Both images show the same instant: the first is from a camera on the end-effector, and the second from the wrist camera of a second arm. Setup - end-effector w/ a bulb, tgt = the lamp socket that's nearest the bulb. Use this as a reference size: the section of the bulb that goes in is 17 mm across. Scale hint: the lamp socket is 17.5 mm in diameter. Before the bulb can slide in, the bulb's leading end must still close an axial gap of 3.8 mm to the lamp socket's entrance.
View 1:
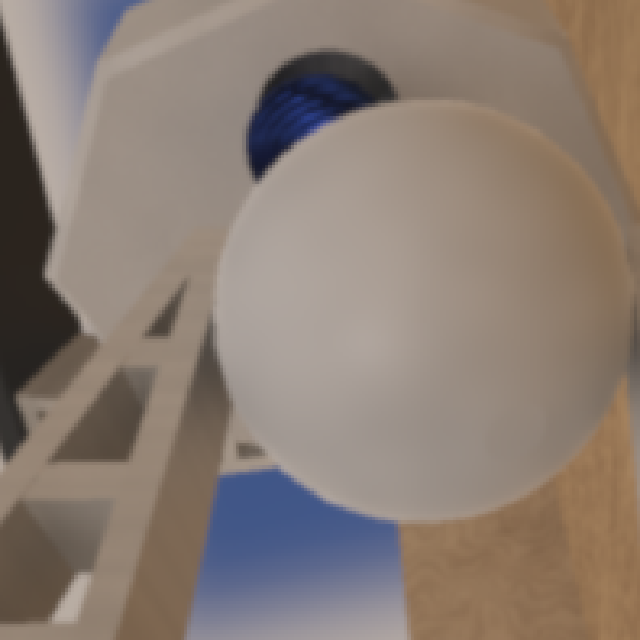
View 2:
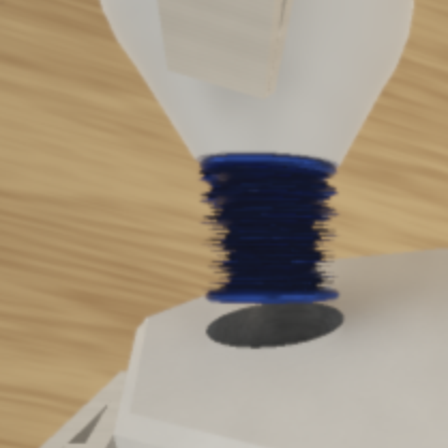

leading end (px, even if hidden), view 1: (313, 136)
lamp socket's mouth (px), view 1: (329, 117)
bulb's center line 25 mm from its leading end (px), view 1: (380, 234)
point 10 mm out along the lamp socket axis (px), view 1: (330, 153)
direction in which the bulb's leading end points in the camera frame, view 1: [-0.44, -0.41, 0.80]
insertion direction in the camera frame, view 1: [-0.18, -0.46, 0.87]
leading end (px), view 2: (274, 300)
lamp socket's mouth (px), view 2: (277, 322)
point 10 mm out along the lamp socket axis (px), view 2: (268, 248)
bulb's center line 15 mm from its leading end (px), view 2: (270, 179)
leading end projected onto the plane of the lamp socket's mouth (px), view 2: (278, 328)
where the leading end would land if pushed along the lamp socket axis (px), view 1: (313, 123)
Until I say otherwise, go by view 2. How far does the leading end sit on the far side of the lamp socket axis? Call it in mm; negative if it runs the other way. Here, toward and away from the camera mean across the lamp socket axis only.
-2.1
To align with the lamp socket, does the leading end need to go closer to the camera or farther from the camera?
farther
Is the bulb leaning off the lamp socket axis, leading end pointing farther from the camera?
no
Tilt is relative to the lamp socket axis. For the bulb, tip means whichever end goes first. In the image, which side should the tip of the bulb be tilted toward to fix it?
Right
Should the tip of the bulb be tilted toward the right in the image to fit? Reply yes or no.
yes
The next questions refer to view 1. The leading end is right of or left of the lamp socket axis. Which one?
left
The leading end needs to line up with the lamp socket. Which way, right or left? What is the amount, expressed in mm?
1.9 mm right
